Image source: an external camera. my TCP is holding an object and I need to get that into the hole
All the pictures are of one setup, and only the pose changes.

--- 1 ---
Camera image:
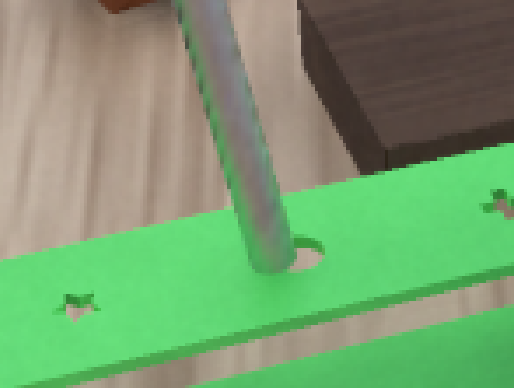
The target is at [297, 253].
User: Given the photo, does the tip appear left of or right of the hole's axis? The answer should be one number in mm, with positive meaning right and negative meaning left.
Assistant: -3.5
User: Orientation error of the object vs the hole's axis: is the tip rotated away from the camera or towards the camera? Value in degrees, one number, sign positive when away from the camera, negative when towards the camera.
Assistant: -2
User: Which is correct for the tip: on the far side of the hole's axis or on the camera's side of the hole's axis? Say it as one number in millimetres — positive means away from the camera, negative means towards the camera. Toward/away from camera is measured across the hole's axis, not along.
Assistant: -3.4
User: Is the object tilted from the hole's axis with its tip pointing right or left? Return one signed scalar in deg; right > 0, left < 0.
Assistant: 9
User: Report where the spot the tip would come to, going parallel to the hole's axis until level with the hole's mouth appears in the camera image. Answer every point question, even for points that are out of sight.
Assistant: [274, 270]

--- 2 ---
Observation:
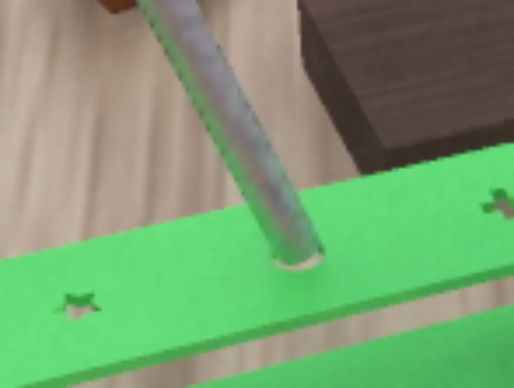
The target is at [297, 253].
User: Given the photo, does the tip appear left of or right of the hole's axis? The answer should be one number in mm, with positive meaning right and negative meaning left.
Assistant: 0.1
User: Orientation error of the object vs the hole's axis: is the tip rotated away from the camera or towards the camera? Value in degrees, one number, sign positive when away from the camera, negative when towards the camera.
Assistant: 2
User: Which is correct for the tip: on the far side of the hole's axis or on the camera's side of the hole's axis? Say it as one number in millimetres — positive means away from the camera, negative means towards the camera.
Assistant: -2.5
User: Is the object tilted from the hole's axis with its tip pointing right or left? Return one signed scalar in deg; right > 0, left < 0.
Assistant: 18
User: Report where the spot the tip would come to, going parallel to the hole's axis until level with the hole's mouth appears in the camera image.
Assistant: [299, 264]

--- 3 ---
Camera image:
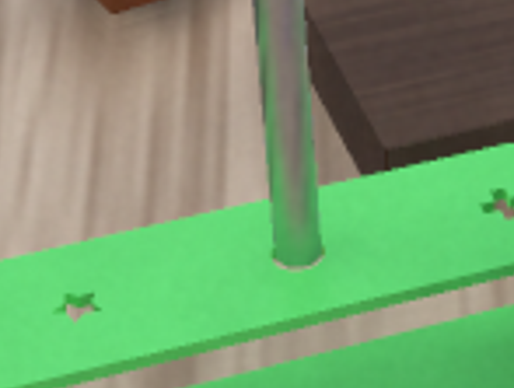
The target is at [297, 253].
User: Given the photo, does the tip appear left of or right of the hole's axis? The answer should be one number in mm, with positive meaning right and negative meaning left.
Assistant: 0.1
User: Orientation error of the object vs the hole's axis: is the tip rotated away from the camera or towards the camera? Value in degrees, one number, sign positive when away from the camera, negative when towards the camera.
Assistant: 0
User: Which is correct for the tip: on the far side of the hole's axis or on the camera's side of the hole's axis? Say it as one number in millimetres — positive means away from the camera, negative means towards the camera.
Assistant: -0.1
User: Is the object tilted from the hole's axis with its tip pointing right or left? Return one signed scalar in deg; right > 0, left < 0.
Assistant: 0
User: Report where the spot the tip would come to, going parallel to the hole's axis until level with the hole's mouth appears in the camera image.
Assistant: [298, 253]

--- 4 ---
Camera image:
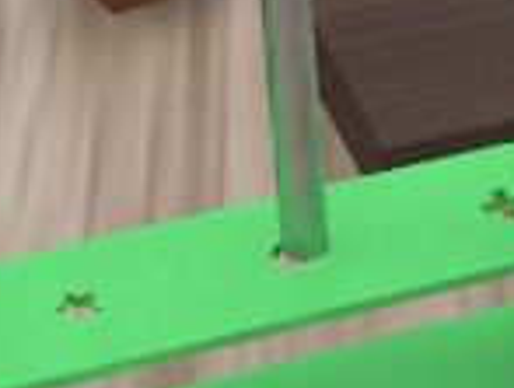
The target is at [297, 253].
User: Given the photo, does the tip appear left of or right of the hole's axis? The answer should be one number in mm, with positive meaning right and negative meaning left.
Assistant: 1.1
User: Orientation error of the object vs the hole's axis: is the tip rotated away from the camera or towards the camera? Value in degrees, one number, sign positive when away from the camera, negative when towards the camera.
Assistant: 0
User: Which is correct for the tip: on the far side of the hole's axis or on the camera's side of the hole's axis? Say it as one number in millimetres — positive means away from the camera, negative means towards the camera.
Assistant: 1.2
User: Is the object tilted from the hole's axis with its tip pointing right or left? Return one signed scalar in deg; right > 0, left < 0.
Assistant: 0
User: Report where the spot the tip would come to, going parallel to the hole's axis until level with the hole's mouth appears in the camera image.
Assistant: [305, 247]

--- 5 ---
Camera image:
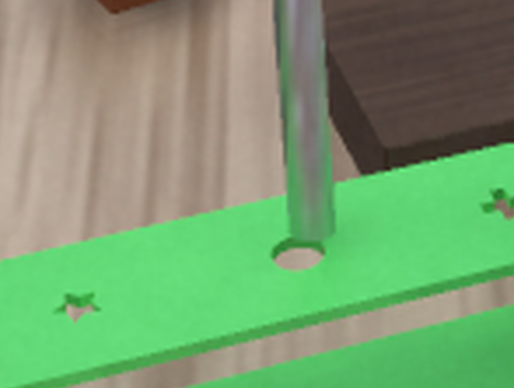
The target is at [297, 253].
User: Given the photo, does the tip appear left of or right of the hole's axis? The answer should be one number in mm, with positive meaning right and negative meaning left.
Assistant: 2.3
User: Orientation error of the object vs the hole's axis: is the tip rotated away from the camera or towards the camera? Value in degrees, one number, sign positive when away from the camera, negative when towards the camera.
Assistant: -7
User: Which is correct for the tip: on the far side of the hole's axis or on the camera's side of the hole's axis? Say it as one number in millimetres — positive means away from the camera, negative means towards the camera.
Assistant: 2.8
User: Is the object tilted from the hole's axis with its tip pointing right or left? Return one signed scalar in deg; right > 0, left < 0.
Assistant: 0
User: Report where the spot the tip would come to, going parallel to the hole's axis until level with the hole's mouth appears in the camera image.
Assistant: [313, 239]

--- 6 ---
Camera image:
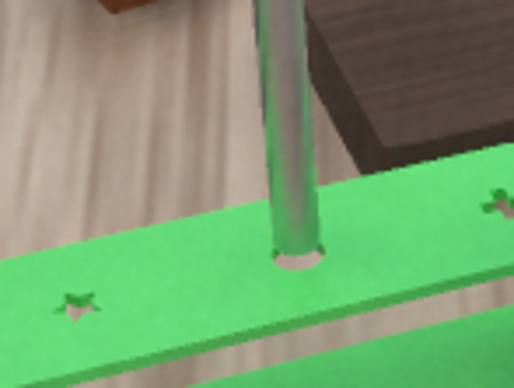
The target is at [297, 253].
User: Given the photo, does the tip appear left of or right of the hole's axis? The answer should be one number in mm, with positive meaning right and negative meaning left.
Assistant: 0.0
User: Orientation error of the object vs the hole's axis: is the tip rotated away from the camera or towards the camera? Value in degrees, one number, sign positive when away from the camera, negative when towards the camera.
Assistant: 0
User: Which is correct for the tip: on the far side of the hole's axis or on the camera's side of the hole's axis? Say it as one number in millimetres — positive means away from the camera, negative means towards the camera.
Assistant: 0.0
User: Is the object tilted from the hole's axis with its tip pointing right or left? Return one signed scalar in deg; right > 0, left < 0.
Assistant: 0
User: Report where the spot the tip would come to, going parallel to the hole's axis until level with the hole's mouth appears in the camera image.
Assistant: [297, 253]

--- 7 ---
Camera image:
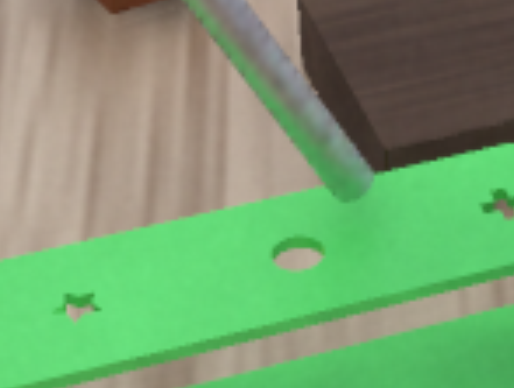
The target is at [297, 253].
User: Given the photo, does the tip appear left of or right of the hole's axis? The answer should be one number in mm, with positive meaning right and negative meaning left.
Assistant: 8.7
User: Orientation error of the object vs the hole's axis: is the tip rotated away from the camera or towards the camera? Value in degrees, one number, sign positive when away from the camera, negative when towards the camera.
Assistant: 9
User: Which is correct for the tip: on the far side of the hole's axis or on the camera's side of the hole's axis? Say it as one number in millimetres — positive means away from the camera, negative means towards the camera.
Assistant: 9.4
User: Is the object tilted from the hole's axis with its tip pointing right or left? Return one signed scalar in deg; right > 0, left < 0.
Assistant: 24
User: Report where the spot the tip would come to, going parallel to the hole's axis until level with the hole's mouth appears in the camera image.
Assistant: [354, 208]

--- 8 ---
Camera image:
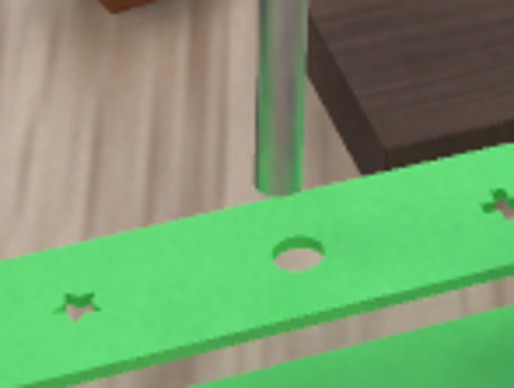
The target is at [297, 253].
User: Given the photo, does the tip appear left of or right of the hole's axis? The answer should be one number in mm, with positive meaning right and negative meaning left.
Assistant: -2.0
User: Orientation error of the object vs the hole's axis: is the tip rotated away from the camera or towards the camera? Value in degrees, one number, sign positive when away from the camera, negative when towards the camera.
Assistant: 0
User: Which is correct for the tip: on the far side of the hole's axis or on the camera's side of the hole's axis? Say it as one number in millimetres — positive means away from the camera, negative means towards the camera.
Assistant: 1.6
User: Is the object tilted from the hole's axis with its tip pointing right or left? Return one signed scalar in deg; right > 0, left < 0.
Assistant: -5
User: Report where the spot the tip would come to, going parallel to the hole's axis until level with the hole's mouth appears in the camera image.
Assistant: [283, 247]
